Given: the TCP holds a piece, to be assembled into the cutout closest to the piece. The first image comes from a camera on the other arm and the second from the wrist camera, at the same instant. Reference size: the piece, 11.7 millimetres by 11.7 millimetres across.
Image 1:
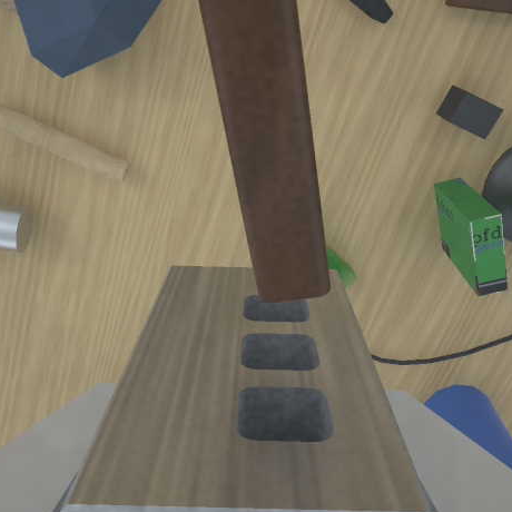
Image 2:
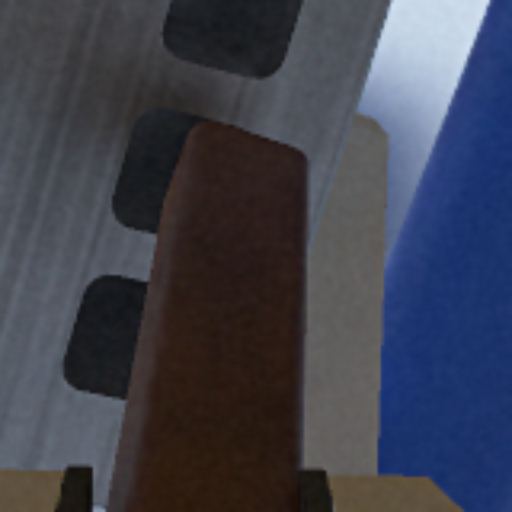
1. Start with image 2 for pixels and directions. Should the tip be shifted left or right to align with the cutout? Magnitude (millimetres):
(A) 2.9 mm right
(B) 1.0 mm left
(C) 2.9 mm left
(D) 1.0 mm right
C
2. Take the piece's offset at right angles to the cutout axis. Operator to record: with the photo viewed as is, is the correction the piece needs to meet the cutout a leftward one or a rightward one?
Leftward
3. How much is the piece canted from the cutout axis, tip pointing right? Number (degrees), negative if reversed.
+15
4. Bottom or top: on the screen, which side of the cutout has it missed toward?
top
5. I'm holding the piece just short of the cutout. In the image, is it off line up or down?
up
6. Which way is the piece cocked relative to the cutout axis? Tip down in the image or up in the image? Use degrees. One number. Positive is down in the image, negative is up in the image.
-11
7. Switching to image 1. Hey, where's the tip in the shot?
(293, 280)
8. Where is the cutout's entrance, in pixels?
(279, 350)
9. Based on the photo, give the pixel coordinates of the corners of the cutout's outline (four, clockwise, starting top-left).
(241, 332), (313, 334), (321, 371), (239, 369)
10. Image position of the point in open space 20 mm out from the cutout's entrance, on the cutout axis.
(283, 235)
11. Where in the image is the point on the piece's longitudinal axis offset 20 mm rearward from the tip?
(275, 171)
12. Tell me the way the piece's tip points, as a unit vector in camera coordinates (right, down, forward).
[0.16, 0.84, 0.52]
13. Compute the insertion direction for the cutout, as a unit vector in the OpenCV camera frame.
[-0.02, 0.95, 0.30]
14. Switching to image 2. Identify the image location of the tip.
(235, 185)
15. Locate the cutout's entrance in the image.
(183, 177)
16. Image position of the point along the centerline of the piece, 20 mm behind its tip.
(223, 297)
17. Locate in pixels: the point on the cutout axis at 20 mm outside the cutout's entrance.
(223, 240)
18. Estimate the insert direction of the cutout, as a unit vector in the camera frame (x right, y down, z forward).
[-0.20, -0.23, 0.95]
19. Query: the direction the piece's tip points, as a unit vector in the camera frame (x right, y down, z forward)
[0.06, -0.41, 0.91]
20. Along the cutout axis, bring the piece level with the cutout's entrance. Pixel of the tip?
(212, 153)
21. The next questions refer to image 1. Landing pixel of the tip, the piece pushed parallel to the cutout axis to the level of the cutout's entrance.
(290, 342)
